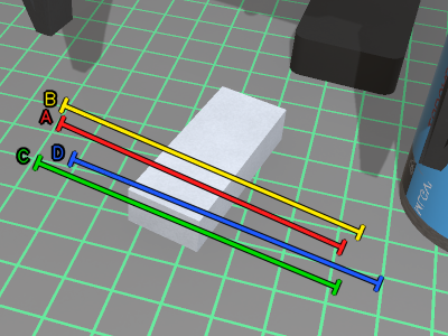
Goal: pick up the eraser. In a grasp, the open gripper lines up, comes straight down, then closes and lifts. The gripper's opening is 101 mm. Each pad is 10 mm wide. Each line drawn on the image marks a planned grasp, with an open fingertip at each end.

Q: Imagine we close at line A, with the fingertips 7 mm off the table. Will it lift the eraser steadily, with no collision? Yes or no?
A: Yes
